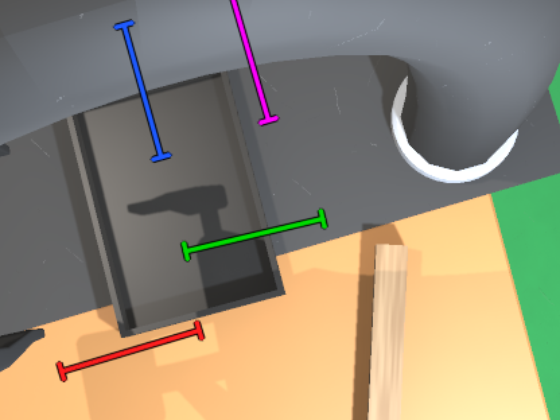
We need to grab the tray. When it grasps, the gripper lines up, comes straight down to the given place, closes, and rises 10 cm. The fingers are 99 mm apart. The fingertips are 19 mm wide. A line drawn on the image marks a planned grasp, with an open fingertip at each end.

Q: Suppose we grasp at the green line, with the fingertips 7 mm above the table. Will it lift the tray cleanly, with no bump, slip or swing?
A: Yes.
